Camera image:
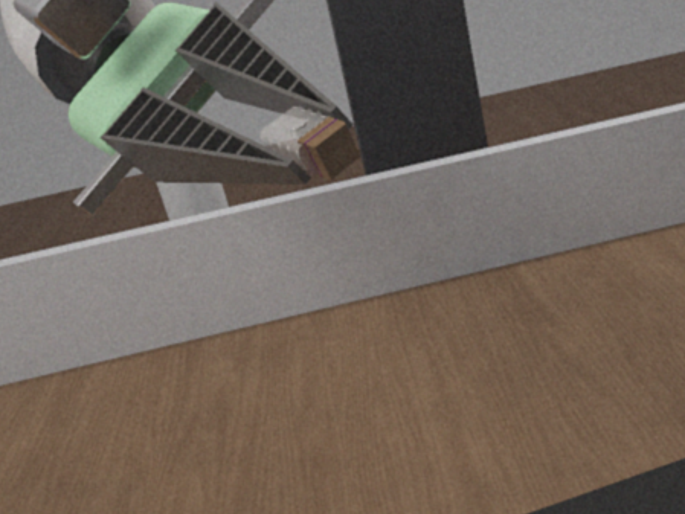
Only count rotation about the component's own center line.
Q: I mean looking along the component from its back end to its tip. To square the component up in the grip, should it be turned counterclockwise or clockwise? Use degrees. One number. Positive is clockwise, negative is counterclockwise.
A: 16
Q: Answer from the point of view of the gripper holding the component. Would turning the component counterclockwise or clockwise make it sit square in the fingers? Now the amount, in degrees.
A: Clockwise, 16°
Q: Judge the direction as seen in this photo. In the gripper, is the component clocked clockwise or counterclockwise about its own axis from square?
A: Clockwise
